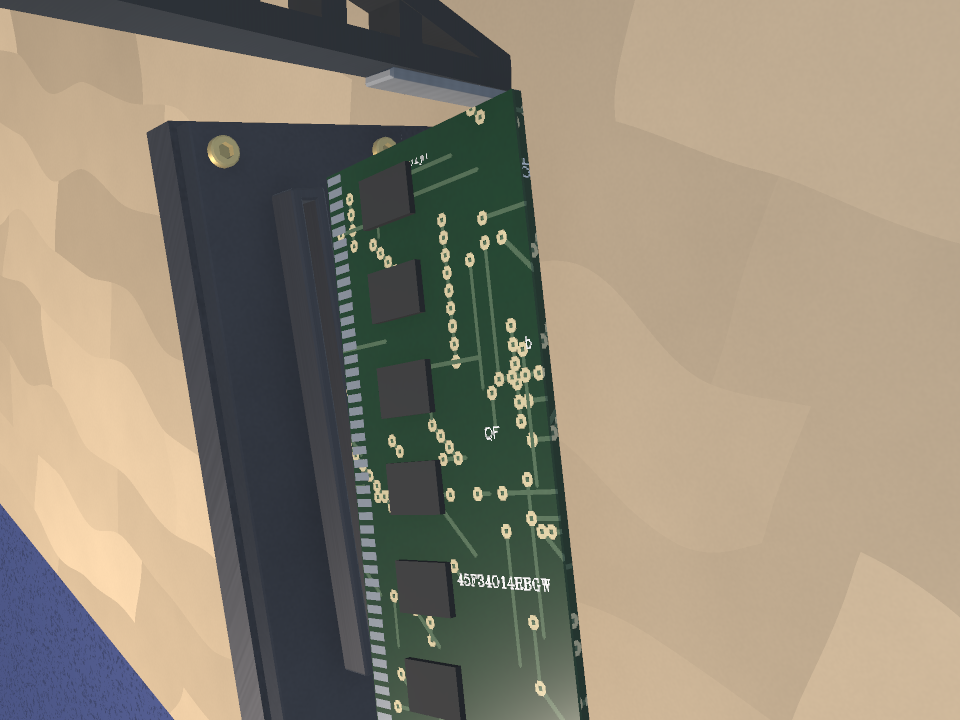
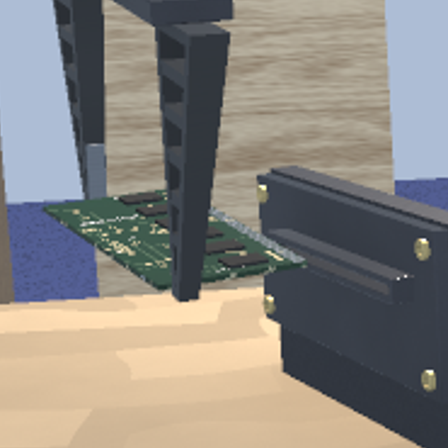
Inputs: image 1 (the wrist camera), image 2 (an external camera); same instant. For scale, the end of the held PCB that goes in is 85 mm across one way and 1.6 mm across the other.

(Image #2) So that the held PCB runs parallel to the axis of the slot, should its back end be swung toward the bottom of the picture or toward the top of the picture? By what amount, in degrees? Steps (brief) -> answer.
Leading end at [239, 224]
30 mm back along its center line: [141, 239]
If it were straight, that would be at [138, 238]
The difference has a component of 1.6 px toward the bottom of the picture
At about 3.62 px/mm, that's 1.6 / 3.62 = 0.4 mm
Its back end leans asin(0.4 / 30) = 1° that way, so its leading end points toward the top of the picture
Answer: 1° up
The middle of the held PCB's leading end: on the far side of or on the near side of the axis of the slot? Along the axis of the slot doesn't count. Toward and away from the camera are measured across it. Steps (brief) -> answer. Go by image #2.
Image #2: leading end at [239, 224], slot at [324, 265]
Image #1: leading end at [355, 447], slot at [345, 432]
Let g be the gap along the axis, d the offset away from image #2's camera, and s the offset downward in image #2
s ≈ -15.2 mm
In image #2 it looks 22.0 mm out along the axis: 0.92 g + 0.38 d + 0.01 s = 22.0
In image #1 it looks 2.3 mm across the axis (down is positive): 0.92 d - 0.39 s = 2.3
Solving: g = 25.7 mm, d = -3.9 mm
Answer: near side
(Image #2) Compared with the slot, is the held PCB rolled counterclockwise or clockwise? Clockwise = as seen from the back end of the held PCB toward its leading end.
clockwise
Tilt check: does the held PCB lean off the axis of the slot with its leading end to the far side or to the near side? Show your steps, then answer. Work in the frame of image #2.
If it were straight, the held PCB would be seen about 70° from end-on
It's seen about 66° from end-on
Its back end leans 70 - 66 = 4° to the near side, so its leading end points to the far side
Answer: far side
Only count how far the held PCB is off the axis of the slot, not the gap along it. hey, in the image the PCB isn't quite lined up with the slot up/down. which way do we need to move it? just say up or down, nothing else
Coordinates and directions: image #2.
down
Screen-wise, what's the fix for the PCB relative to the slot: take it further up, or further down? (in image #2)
Take it further down on the screen.
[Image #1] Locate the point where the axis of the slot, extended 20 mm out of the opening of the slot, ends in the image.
[412, 432]
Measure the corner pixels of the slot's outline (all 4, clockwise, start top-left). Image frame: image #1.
[304, 205], [317, 205], [385, 650], [374, 655]
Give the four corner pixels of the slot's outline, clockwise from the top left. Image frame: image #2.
[269, 239], [385, 285], [386, 295], [269, 248]
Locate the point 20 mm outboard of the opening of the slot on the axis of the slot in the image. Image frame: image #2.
[260, 275]
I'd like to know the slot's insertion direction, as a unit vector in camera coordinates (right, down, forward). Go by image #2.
[0.87, -0.12, 0.47]
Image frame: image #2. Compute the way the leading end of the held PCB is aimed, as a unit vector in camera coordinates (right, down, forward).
[0.84, -0.13, 0.53]
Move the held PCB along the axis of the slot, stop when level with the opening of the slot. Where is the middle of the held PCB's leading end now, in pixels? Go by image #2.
[321, 213]
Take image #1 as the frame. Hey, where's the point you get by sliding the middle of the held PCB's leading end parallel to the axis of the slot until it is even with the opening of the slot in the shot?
[271, 445]
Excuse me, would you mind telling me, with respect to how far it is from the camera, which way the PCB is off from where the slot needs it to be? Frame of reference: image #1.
Too near the camera
